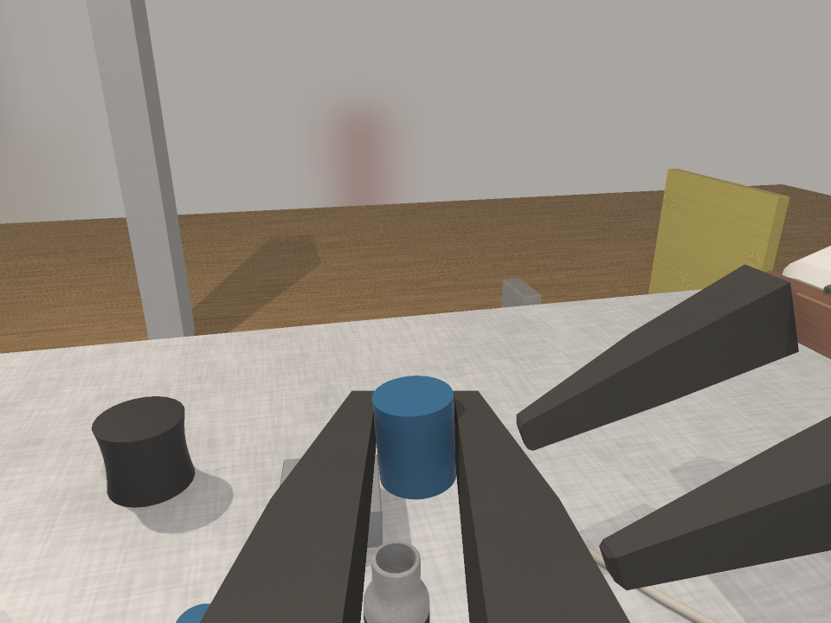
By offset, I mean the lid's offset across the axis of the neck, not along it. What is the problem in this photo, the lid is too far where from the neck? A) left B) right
B

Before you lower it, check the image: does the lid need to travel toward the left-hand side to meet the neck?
Yes

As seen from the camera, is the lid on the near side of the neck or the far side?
near

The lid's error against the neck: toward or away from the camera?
Toward

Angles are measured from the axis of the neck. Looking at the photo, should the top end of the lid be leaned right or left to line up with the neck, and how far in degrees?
Right, 3°

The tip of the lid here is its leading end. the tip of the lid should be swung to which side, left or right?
left

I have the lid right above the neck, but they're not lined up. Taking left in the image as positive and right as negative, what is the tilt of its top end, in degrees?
3°
